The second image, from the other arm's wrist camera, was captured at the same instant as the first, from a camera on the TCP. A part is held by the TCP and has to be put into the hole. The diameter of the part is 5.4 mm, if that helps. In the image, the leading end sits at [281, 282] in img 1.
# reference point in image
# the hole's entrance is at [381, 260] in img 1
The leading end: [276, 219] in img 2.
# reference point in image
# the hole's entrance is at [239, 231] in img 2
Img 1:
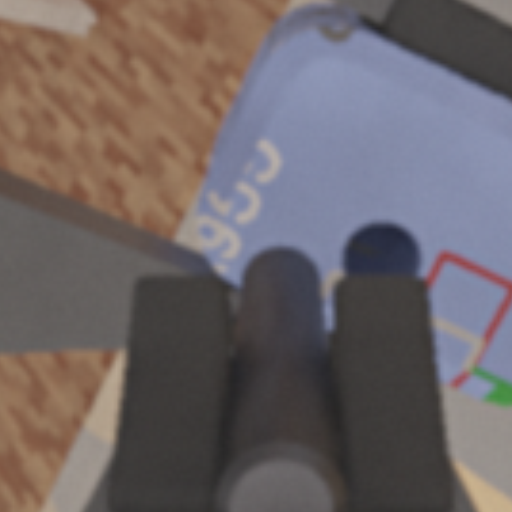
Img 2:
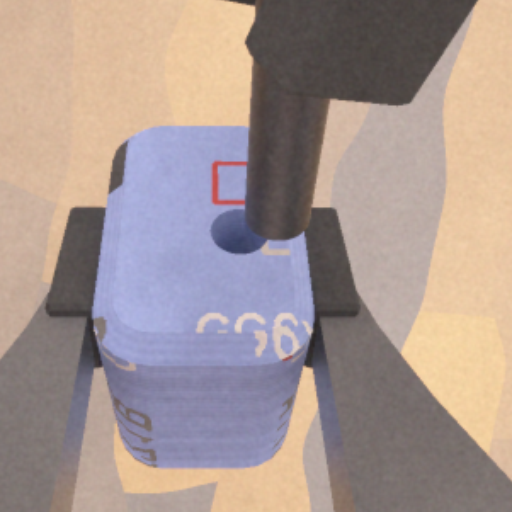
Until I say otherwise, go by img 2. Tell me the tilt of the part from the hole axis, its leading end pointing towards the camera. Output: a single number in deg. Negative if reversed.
0
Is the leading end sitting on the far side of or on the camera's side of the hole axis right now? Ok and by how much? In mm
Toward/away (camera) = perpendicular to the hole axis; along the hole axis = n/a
Camera's side, 7 mm
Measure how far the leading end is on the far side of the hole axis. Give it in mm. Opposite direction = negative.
-7
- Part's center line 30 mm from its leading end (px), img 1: [281, 434]
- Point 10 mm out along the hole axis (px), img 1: [391, 296]
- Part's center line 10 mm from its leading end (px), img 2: [286, 130]
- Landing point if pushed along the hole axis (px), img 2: [267, 287]
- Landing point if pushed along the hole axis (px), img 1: [281, 248]
